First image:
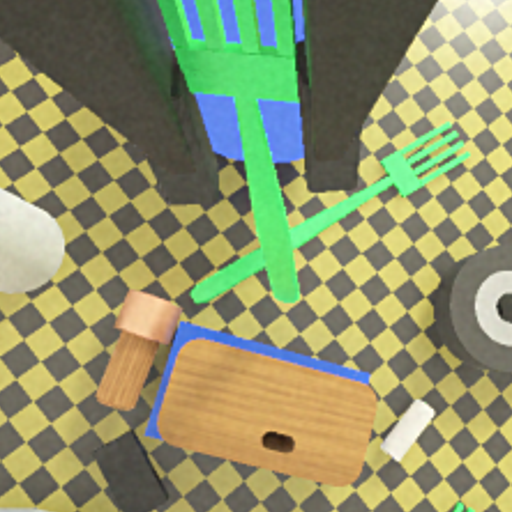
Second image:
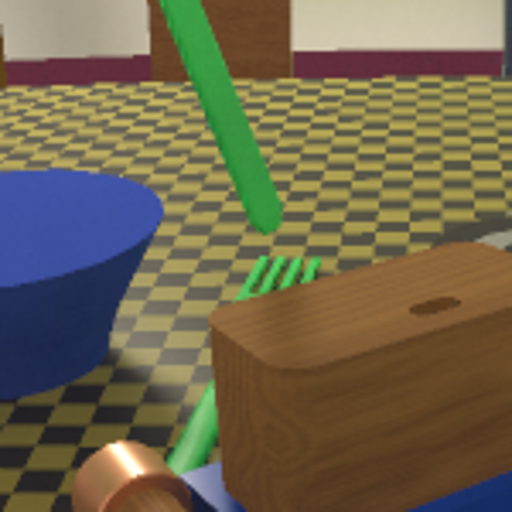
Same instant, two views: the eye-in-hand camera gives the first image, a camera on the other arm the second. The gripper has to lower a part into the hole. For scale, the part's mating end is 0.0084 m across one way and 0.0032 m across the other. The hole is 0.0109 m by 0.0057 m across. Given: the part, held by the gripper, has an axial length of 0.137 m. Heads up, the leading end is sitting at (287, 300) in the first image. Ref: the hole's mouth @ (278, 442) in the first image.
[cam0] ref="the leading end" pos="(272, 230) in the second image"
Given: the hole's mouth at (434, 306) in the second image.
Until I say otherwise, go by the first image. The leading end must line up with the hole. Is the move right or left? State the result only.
left
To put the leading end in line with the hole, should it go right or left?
left
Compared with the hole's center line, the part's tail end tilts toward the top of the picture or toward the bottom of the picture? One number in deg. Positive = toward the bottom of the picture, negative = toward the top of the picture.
-15
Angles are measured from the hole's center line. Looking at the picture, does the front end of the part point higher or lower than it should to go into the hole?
lower
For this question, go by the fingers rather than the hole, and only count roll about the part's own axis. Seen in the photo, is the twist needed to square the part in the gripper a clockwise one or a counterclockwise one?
It's a counterclockwise twist.
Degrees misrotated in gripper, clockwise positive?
+13°
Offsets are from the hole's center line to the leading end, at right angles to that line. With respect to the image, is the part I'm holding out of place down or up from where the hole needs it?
up
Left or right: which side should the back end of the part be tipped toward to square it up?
Right
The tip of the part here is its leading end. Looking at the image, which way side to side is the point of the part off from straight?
Right
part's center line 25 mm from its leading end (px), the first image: (281, 269)
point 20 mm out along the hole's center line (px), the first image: (285, 452)
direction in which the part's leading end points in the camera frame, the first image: [0.02, 0.39, 0.92]
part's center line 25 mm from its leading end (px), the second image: (227, 121)
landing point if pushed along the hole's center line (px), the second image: (273, 250)
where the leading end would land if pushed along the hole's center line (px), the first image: (285, 301)
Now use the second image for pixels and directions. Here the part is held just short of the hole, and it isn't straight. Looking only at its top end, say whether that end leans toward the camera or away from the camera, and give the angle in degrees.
Away from the camera, 2°
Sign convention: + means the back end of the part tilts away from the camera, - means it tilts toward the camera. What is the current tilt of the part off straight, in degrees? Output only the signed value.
+2
